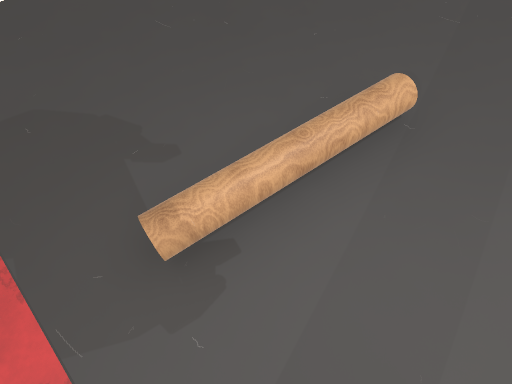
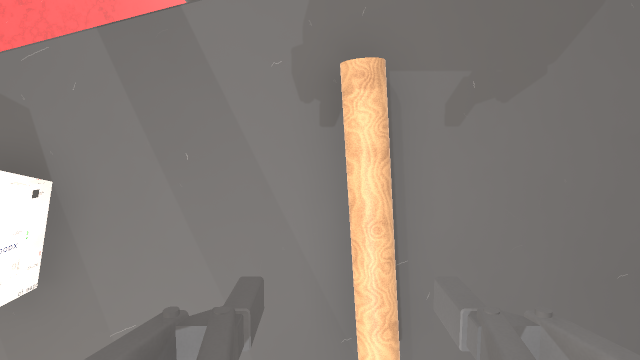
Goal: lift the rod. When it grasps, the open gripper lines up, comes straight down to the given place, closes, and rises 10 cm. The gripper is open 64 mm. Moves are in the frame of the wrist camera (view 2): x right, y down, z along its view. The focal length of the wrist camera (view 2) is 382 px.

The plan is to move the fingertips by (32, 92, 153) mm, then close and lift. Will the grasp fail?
No

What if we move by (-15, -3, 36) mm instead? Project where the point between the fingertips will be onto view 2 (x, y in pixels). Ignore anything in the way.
(310, 264)

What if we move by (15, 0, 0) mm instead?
(387, 293)
